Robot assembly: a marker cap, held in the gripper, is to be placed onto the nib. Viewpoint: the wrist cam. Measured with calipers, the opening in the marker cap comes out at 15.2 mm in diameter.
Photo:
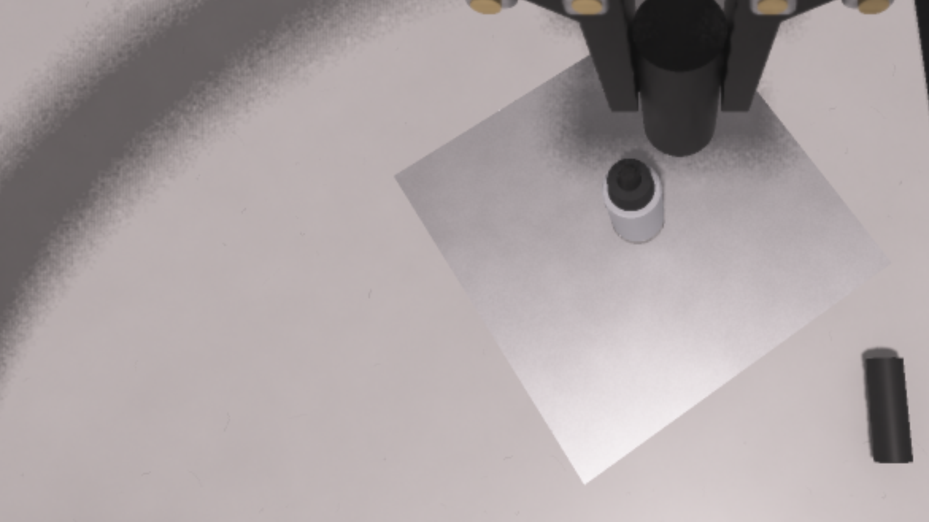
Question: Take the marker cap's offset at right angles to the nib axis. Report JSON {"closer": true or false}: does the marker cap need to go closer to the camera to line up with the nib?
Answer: {"closer": true}
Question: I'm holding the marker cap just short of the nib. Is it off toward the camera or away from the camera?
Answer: It's off away from the camera.
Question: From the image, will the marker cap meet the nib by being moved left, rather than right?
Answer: Yes
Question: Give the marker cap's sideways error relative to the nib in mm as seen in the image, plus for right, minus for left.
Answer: +14.9 mm
